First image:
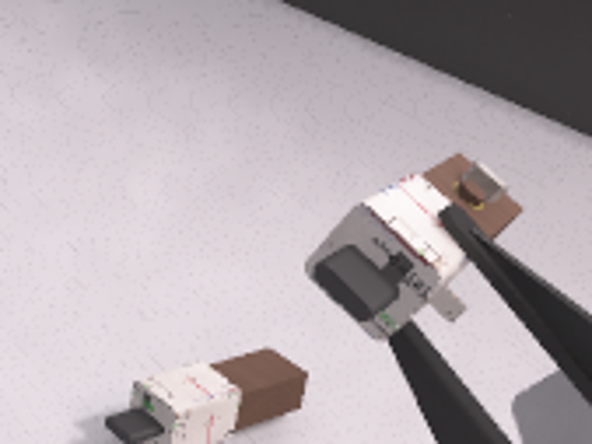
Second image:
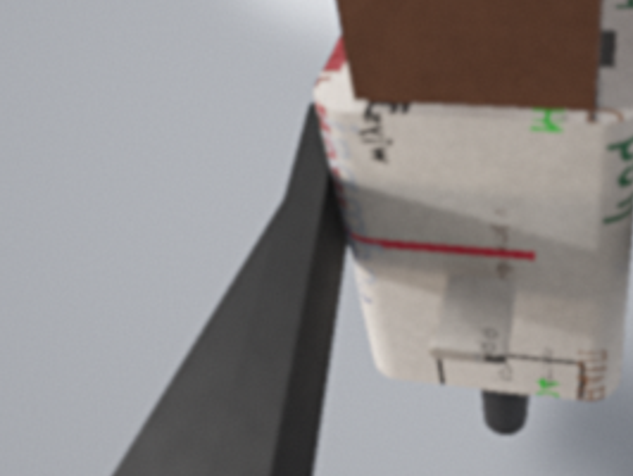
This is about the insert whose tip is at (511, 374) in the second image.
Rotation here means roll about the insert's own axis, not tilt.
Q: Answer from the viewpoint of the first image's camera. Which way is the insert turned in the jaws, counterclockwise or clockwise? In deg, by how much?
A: 9.2° counterclockwise
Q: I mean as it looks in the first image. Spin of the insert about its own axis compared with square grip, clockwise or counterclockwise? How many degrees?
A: 9.2° counterclockwise
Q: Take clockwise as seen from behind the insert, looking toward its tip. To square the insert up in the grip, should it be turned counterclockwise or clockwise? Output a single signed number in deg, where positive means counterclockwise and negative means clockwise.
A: +9.2
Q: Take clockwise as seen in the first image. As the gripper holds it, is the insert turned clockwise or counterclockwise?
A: counterclockwise
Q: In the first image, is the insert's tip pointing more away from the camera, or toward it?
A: toward
